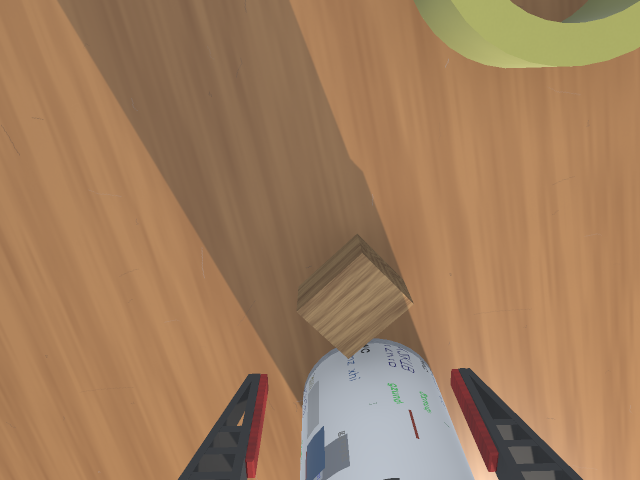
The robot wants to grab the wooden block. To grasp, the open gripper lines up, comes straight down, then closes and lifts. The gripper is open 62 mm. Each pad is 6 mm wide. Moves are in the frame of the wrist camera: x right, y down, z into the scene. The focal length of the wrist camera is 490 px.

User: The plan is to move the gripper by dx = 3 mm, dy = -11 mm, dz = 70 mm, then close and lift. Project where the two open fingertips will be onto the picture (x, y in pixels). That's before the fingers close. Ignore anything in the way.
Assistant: [290, 316] and [419, 313]

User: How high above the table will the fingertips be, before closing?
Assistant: 17 mm

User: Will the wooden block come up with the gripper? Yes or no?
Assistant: No

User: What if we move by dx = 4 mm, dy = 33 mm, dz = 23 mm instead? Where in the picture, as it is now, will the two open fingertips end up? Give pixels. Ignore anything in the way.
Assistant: [284, 448] and [444, 444]

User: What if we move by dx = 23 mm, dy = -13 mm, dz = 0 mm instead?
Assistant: [335, 342] and [518, 338]

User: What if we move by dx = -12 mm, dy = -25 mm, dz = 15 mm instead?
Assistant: [239, 301] and [407, 297]

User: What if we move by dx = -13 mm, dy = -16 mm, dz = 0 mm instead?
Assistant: [230, 333] and [412, 328]
